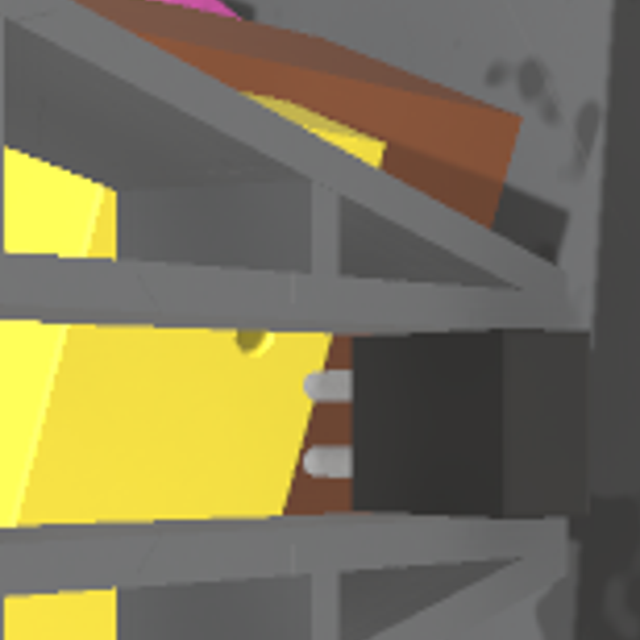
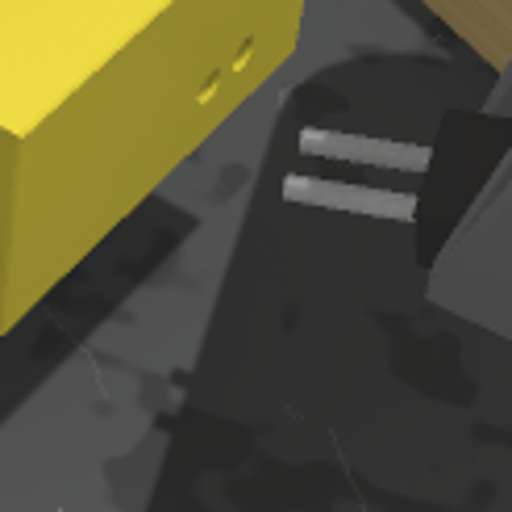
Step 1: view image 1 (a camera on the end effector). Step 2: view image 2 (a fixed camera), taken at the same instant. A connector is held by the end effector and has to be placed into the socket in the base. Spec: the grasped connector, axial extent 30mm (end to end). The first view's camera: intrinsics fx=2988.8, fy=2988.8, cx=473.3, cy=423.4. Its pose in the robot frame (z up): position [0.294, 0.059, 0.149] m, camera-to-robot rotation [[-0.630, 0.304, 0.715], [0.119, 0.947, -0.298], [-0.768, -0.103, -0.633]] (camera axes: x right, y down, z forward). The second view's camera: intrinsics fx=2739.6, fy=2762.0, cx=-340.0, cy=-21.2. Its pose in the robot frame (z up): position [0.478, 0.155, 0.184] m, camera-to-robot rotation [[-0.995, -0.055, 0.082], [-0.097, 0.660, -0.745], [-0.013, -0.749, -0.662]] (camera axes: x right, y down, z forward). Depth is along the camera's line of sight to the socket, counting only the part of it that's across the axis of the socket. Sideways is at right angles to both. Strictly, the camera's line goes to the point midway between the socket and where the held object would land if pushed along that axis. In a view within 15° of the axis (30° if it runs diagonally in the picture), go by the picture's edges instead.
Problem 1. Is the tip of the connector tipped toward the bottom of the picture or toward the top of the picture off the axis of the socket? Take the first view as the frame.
down

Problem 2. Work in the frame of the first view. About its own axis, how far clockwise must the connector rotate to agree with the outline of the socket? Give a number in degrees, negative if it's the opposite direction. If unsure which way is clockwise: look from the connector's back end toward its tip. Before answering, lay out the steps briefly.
Across its tip, its midline runs from (316, 475) to (316, 372)
Matched to the socket, that would run from (310, 475) to (322, 372)
So it's rolled about 7° anticlockwise
Answer: 7

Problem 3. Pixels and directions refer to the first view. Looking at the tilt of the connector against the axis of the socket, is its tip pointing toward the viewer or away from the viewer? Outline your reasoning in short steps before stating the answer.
Tip at (316, 423)
20 mm back along its center line: (465, 423)
If it were straight, that would be at (489, 523)
The difference has a component of 56.8 px toward the viewer
At about 12.03 px/mm, that's 56.8 / 12.03 = 4.7 mm
Its back end leans asin(4.7 / 20) = 14° that way, so its tip points away from the viewer
Answer: away

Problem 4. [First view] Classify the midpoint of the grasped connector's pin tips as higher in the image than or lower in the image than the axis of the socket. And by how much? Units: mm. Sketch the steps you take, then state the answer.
Tip at (316, 423), socket at (265, 299)
Gap along the axis ≈ 10.1 mm
Pushed straight in, it lands at (239, 379)
Its miss has a component of 82.2 px toward the bottom of the picture
Scale that way ≈ 14.29 px/mm
Offset = 82.2 / 14.29 = 5.8 mm
Answer: lower, 5.8 mm
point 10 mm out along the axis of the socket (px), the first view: (343, 341)
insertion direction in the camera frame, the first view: [-0.58, -0.31, 0.75]
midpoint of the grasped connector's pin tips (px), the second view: (294, 163)
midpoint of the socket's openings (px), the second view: (226, 69)
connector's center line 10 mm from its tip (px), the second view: (422, 185)
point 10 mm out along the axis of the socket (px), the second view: (332, 125)
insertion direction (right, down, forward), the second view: [-0.75, -0.43, 0.50]
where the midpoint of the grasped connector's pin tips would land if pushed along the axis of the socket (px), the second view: (187, 104)

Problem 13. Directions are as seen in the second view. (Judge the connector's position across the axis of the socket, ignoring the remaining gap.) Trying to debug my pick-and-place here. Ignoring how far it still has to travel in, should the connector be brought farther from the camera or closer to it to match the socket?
Farther

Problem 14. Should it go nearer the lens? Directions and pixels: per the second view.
No
